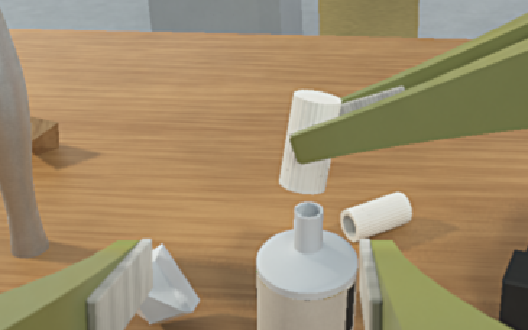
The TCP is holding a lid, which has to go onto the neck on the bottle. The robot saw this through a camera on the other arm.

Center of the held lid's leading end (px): (302, 185)
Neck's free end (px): (308, 209)
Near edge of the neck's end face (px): (308, 218)
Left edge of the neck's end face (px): (294, 209)
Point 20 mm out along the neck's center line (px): (309, 161)
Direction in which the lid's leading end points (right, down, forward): [-0.17, 0.93, 0.32]
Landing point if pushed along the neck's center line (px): (301, 209)
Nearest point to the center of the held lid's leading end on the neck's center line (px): (309, 185)
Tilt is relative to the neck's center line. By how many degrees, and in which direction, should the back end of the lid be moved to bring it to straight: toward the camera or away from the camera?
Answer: 14°, toward the camera
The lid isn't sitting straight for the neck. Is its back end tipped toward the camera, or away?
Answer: Away
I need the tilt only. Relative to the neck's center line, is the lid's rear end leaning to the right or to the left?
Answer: Right
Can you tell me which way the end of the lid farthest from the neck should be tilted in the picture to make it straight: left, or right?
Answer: Left
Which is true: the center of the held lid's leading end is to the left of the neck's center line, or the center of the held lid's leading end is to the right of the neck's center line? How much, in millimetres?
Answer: Left, 2.4 mm
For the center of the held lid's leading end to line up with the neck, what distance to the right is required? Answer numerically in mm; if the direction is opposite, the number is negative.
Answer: +2.4
